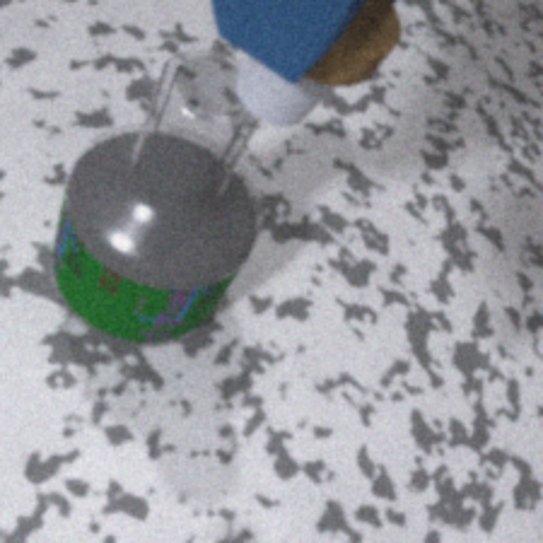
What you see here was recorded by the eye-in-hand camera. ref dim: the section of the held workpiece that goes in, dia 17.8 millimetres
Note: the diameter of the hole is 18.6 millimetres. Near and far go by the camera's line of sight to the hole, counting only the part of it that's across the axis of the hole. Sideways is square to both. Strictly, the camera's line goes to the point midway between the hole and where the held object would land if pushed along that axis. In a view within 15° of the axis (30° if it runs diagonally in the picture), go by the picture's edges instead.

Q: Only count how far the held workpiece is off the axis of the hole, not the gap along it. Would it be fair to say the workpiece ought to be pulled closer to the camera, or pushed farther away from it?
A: pushed
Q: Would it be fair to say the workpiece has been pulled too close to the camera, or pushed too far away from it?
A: pulled
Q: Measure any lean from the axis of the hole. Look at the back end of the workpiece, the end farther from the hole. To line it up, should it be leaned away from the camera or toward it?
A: Away
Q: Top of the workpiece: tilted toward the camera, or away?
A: Toward
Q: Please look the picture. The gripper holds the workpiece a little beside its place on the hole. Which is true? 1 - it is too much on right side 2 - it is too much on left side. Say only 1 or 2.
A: 1
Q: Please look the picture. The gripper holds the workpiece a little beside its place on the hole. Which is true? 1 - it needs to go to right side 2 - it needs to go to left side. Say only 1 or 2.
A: 2
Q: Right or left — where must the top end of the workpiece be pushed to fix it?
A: It must be pushed to the left.
